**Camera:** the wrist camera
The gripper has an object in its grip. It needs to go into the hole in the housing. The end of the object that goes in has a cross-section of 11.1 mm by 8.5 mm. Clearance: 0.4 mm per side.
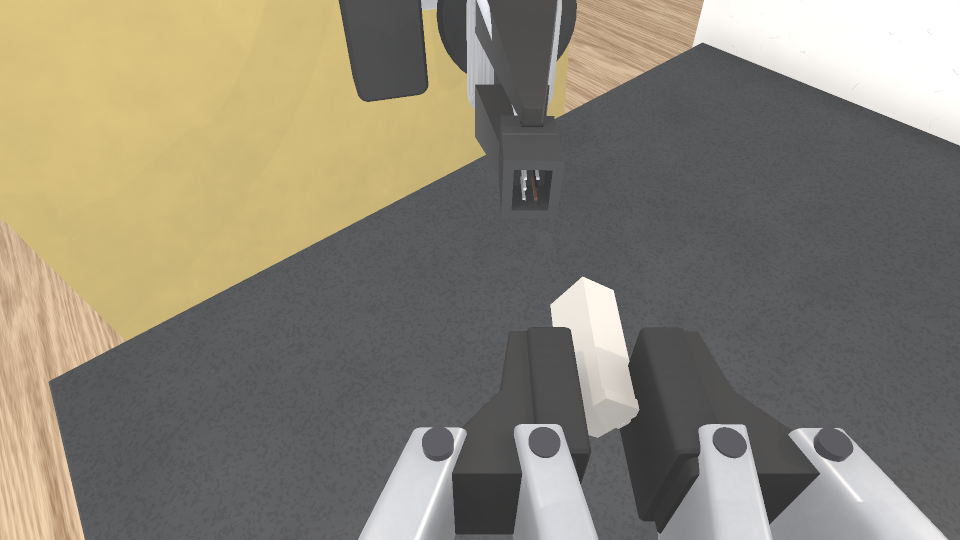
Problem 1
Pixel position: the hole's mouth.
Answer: [531, 190]

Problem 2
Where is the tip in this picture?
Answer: [581, 296]

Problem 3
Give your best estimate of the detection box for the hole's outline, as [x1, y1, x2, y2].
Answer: [511, 170, 552, 210]

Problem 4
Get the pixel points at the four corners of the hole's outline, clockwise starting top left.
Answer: [513, 170], [552, 170], [547, 210], [511, 210]

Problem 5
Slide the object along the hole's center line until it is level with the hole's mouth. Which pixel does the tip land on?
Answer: [565, 218]

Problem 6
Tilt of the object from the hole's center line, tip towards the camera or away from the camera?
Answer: Towards

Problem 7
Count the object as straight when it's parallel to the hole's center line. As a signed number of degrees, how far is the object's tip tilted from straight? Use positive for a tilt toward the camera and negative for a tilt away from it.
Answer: +5°

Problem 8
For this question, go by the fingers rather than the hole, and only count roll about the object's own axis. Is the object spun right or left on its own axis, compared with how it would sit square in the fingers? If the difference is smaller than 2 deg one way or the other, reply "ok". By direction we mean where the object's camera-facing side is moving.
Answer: Right

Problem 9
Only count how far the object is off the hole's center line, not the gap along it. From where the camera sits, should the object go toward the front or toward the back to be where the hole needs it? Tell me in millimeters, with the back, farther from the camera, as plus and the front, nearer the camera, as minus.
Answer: -10.3 mm

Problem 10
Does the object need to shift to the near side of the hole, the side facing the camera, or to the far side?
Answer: near

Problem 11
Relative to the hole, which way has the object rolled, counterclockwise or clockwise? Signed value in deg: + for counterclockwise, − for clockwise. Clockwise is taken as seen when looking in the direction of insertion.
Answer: -31

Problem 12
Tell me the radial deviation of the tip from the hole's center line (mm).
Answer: 12.5 mm

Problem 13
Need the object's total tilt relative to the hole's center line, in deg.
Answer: 5 deg
